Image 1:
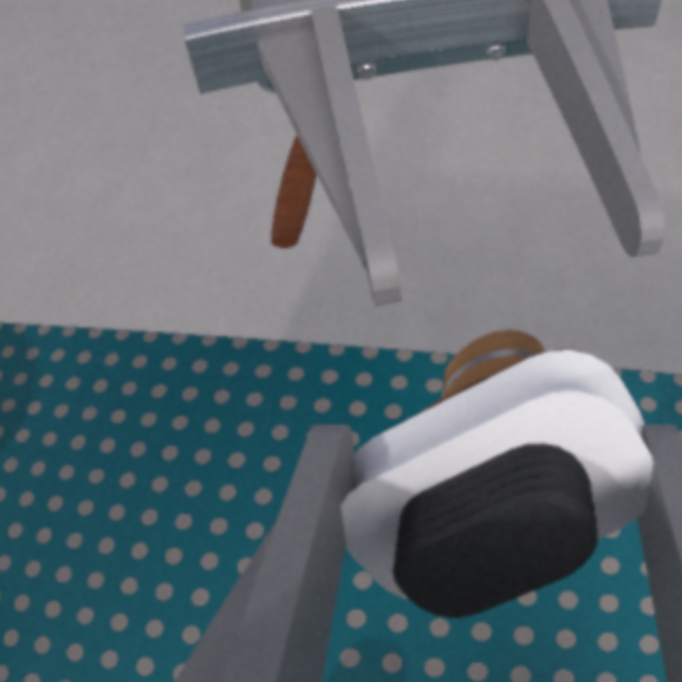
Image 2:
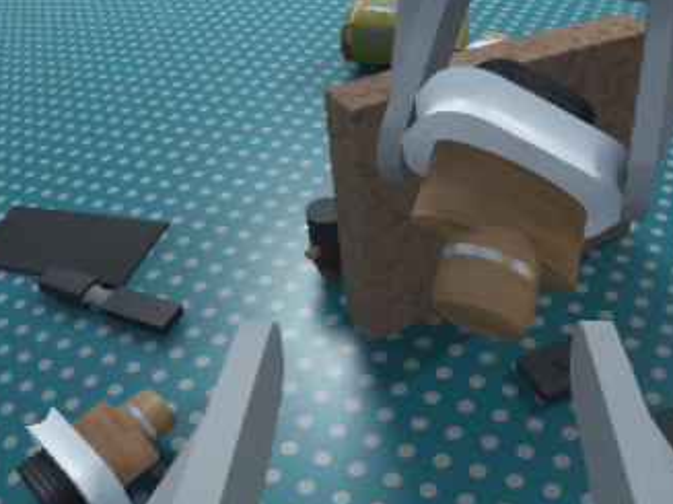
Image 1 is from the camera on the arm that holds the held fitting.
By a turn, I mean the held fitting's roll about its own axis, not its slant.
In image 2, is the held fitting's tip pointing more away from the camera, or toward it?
Toward
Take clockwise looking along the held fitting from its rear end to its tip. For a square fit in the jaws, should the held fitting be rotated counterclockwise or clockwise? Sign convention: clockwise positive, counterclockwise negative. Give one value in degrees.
31
